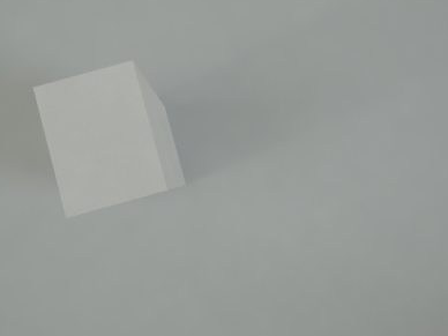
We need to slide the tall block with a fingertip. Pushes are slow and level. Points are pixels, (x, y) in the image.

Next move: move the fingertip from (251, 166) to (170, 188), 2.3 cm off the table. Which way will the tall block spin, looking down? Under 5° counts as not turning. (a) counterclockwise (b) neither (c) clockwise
c
